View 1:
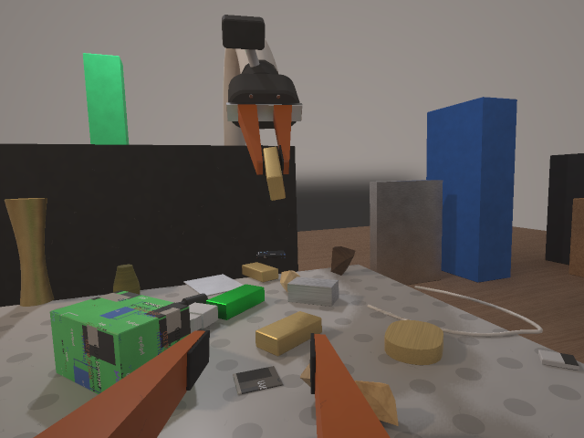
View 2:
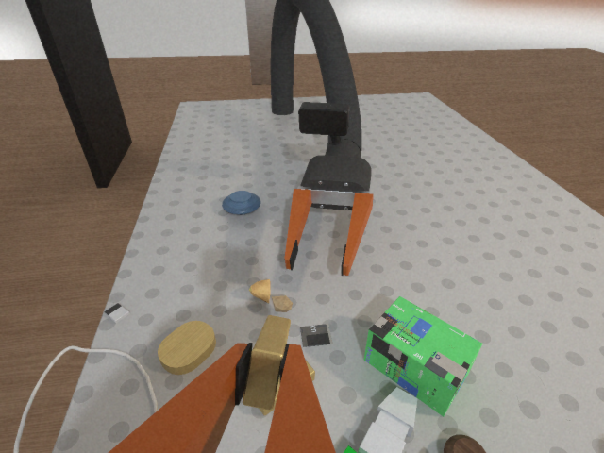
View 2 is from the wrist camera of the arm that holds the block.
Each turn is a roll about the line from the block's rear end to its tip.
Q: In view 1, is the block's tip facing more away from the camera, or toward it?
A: Toward

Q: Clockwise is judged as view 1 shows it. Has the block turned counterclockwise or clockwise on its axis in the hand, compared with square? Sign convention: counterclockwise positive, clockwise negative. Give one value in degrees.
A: 9.6

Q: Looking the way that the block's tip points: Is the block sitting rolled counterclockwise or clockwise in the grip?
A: Clockwise

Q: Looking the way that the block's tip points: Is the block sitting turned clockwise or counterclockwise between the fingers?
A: Clockwise

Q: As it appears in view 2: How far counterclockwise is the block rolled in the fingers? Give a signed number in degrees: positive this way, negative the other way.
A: -9.6
